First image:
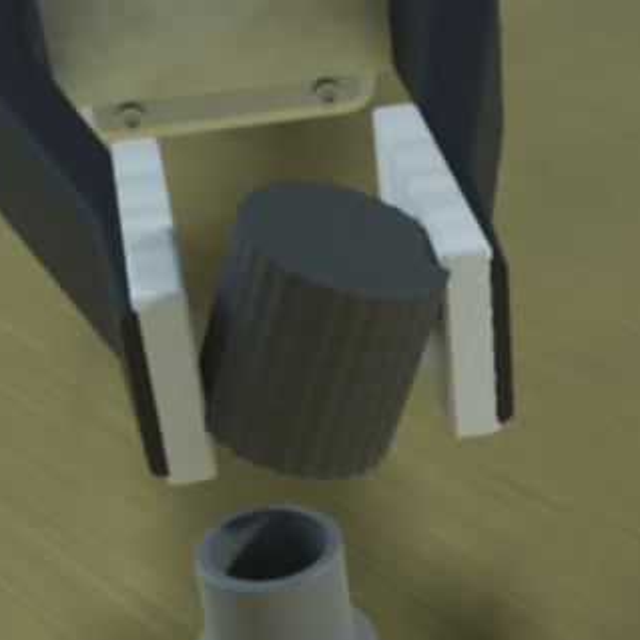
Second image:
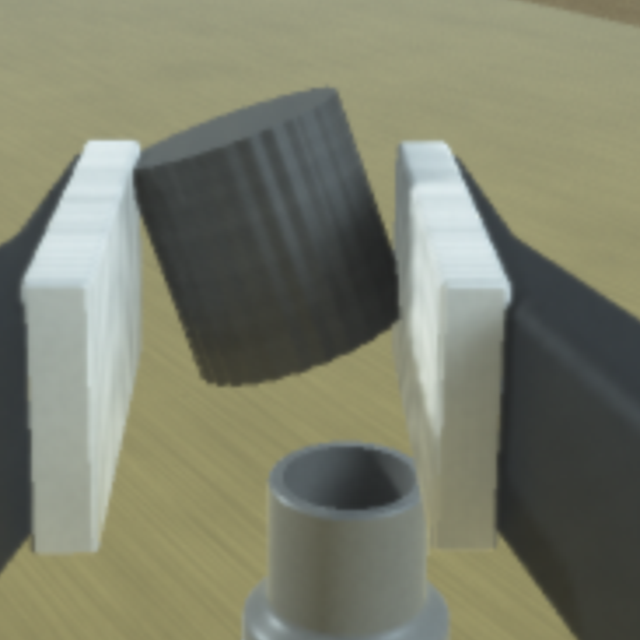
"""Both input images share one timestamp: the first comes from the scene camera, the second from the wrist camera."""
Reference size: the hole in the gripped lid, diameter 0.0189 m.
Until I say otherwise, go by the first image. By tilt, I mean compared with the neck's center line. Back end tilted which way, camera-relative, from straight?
Toward the camera.

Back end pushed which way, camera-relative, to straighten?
Away from the camera.

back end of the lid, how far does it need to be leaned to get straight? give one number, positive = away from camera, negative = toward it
+5°

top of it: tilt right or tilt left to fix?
left

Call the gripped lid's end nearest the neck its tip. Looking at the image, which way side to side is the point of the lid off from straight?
Left

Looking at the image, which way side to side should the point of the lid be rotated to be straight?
Right

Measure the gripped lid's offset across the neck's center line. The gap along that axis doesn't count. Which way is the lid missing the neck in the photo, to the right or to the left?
It's missing it to the right.

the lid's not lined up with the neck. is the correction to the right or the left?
to the left

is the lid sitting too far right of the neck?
yes

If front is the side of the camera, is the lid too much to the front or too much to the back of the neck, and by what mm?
Too much to the back, 1.2 mm.

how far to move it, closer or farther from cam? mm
closer, 1.2 mm
